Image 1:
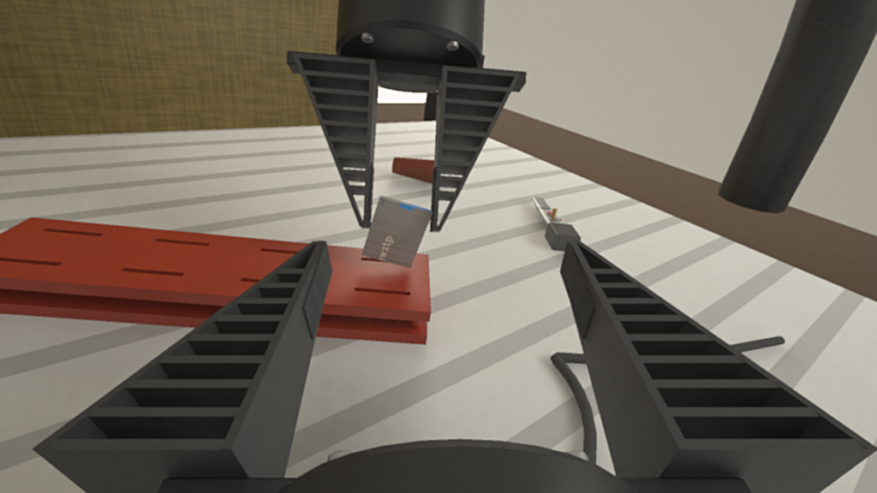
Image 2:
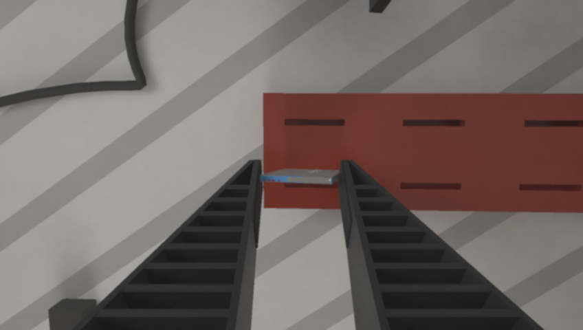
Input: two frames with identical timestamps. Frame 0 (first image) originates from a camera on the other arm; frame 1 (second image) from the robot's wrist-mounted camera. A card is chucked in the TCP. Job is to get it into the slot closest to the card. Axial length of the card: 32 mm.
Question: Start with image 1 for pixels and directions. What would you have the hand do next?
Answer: Tilt the card's back end 12° to the left and 4° away from the viewer, pivoting on its leading end. Shift the card 6 mm away from the viewer. Then slide it straight in.

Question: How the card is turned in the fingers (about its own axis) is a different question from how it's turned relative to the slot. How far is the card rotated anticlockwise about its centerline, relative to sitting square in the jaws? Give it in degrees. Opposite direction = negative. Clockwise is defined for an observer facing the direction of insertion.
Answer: -1

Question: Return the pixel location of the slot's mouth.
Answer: (386,261)

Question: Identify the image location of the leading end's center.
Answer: (386,260)

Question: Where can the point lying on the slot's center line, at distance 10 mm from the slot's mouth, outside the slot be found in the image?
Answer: (387,243)

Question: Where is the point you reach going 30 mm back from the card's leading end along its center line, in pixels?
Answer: (405,207)

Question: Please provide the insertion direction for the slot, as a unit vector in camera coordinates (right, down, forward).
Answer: [-0.13, 0.87, 0.48]

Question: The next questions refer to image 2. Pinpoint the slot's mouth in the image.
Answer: (314,184)

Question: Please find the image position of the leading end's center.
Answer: (314,172)

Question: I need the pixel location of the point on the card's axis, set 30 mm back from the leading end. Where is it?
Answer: (296,178)

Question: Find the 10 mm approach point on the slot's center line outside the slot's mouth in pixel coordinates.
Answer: (314,189)

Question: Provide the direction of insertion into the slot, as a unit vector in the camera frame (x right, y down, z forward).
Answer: [0.04, -0.13, 0.99]

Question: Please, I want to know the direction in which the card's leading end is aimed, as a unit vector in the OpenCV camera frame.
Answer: [0.25, -0.06, 0.97]

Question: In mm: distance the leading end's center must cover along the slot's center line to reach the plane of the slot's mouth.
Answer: 4 mm

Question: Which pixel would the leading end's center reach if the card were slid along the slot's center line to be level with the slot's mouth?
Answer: (313,170)

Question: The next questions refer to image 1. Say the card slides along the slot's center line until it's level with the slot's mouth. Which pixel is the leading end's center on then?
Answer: (385,267)
